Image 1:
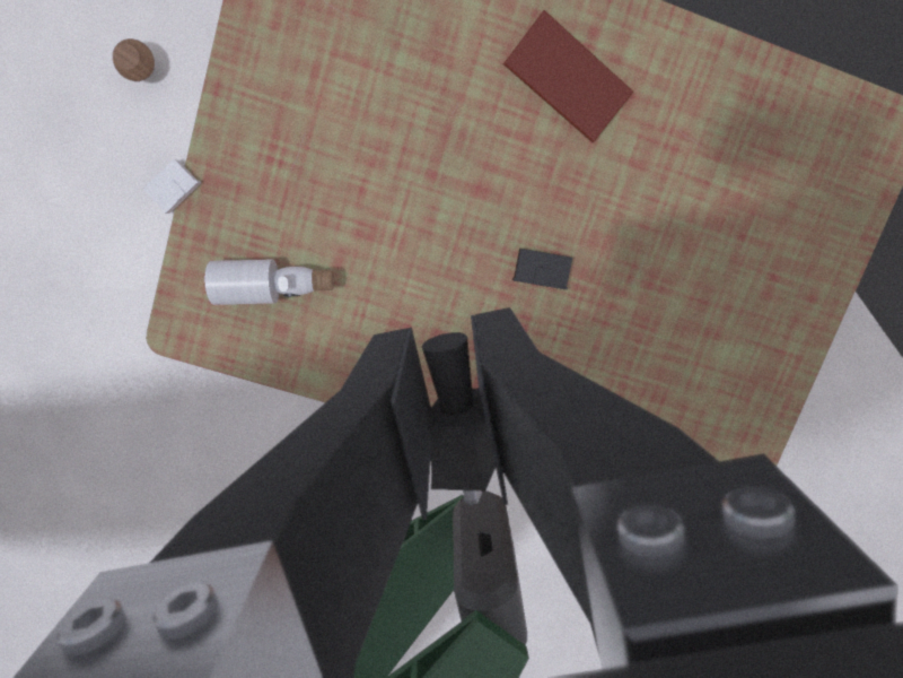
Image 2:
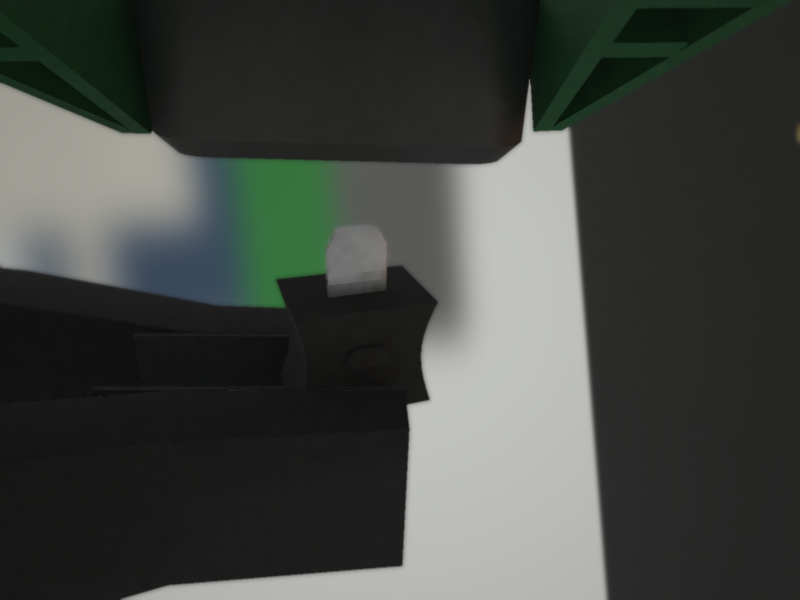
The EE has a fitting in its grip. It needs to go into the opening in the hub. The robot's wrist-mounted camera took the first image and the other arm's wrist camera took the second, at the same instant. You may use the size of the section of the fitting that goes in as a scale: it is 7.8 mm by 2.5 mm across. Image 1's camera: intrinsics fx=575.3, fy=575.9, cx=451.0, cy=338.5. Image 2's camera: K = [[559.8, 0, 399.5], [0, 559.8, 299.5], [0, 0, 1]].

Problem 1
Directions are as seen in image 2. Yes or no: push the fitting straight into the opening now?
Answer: No. Roll the fitting 18° anticlockwise, as seen from its tail end. Shift the fitting 4 mm to the left and 1 mm away from the viewer. Then guide it straight in.
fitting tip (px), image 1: [475, 497]
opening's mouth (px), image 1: [485, 542]
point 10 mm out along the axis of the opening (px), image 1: [477, 505]
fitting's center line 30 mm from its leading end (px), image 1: [451, 376]
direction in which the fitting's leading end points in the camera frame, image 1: [0.18, 0.93, 0.32]
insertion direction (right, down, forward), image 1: [0.19, 0.93, 0.31]
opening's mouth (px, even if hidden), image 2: [317, 150]
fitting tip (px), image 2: [355, 228]
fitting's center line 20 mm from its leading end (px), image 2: [353, 368]
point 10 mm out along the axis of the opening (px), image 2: [320, 234]
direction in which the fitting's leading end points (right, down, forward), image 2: [0.04, -0.90, -0.44]
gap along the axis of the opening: 9 mm
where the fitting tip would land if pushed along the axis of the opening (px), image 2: [355, 152]
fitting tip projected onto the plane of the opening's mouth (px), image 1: [482, 530]

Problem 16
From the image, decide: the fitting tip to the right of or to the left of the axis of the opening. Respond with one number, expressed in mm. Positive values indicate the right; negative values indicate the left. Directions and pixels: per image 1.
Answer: 0
